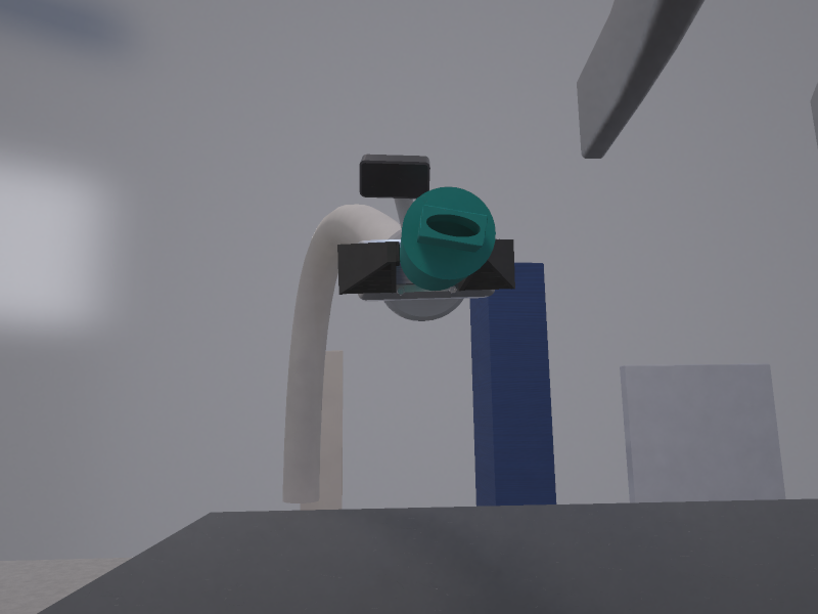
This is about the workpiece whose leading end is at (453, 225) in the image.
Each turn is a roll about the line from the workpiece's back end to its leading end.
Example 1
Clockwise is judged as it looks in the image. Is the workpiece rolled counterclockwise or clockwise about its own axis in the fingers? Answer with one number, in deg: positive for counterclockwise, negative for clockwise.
-11.2
